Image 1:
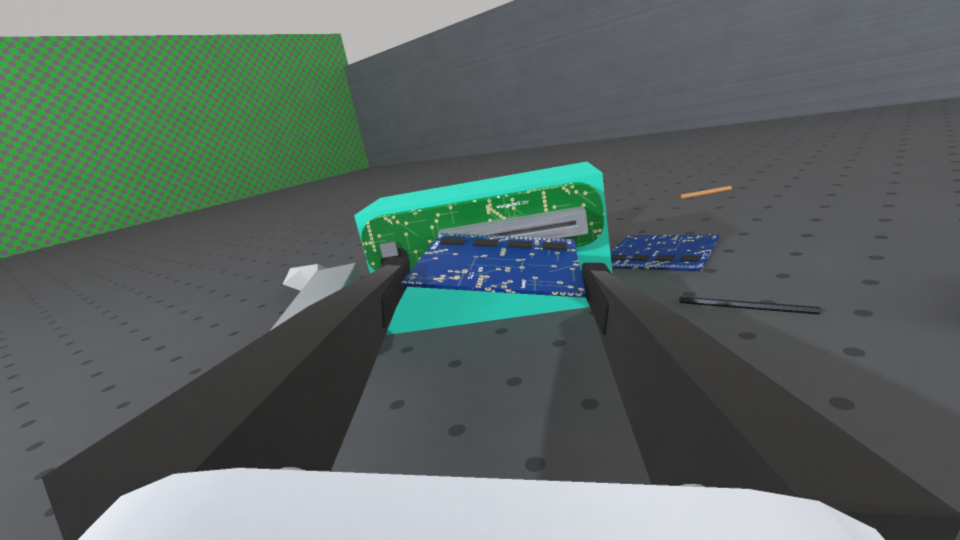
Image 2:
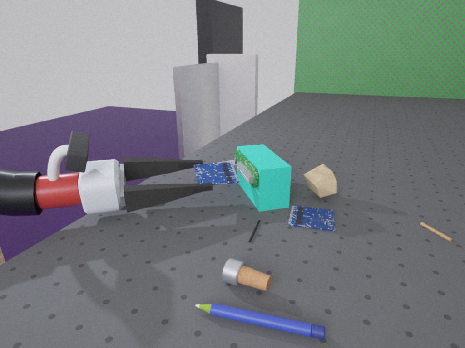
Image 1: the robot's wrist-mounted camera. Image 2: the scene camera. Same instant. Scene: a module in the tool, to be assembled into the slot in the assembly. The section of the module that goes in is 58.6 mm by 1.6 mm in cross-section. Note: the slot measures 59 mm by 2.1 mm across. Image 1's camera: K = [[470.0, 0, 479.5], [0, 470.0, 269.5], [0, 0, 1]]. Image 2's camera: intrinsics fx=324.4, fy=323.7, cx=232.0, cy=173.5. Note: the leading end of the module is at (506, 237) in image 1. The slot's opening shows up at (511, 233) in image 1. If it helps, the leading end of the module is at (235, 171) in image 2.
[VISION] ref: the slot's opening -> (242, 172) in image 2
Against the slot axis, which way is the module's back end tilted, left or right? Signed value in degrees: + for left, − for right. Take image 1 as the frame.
3

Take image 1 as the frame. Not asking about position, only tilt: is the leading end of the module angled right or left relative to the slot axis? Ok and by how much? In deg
Right, 3°

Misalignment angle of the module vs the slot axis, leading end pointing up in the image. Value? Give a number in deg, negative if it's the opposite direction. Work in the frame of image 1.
1

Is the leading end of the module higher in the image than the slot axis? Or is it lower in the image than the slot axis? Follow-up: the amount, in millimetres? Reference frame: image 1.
Higher, 0.7 mm

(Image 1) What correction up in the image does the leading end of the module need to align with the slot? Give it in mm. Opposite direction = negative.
-0.7

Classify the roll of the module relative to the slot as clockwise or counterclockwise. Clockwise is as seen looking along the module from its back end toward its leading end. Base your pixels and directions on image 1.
Clockwise
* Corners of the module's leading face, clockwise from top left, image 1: (442, 232), (571, 238), (571, 242), (442, 236)
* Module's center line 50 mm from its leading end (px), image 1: (495, 277)
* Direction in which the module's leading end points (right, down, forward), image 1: [0.13, -0.33, 0.93]
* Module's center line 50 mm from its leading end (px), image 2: (203, 174)
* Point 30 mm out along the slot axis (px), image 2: (223, 174)
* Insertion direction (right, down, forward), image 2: [0.97, -0.10, 0.23]
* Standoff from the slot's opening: 10.1 mm
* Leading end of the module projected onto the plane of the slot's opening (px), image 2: (241, 170)
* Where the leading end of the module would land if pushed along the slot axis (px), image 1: (506, 231)
